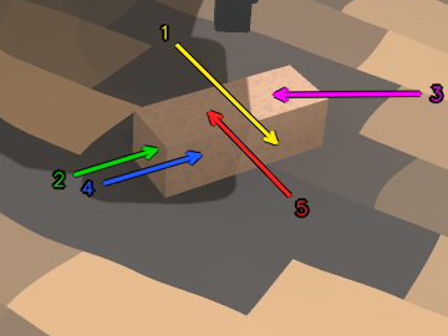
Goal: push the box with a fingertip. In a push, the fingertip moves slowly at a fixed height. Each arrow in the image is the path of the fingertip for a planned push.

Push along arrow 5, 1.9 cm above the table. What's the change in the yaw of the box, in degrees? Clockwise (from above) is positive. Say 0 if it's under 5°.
32
